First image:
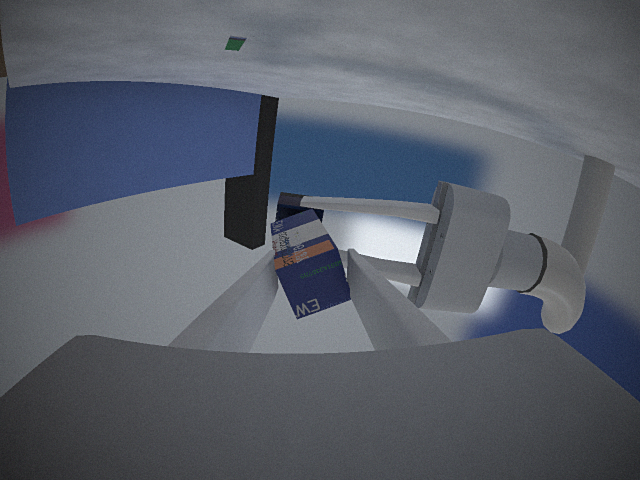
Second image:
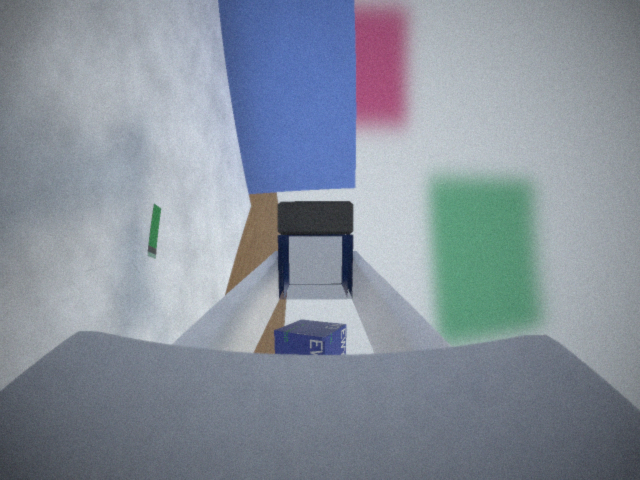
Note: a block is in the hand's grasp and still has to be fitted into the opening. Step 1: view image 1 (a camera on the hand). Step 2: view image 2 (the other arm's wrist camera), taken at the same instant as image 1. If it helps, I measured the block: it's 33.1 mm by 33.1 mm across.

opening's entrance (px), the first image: (297, 228)
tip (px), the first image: (298, 235)
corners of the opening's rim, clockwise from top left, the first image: (279, 206), (320, 212), (314, 249), (275, 245)
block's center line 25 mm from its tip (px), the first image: (302, 248)
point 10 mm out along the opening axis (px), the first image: (297, 232)
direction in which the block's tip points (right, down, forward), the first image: [-0.19, -0.36, 0.91]
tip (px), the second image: (311, 327)
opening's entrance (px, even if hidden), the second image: (315, 290)
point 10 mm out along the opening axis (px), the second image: (315, 306)
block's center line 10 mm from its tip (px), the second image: (311, 342)
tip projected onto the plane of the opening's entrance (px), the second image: (311, 290)
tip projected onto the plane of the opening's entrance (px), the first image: (298, 226)
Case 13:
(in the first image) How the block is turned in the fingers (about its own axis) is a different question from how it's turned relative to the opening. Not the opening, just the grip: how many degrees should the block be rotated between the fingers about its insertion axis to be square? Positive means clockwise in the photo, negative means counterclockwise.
16°
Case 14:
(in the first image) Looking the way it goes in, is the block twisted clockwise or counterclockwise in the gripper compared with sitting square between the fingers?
It's twisted counterclockwise in the gripper.
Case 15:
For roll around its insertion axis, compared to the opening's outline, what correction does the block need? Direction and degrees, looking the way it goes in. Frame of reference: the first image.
Clockwise 26°
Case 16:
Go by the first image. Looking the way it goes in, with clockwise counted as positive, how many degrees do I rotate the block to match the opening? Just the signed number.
+26
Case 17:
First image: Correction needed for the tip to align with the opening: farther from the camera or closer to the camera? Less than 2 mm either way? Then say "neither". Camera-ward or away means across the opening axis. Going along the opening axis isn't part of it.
farther
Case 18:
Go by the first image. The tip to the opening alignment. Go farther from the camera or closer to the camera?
farther
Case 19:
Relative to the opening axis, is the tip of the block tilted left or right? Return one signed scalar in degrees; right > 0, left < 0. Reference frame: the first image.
-7
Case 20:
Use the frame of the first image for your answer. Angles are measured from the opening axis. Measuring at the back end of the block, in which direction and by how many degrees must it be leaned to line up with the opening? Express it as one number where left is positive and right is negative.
+7°
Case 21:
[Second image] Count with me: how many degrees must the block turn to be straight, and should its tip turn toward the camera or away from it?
7 degrees, toward the camera.
